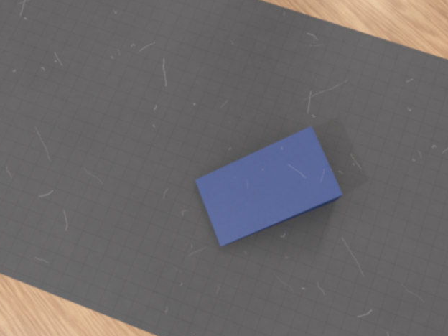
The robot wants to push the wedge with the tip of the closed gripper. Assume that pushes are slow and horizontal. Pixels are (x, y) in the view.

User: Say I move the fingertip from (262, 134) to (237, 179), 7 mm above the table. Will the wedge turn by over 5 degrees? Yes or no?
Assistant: Yes
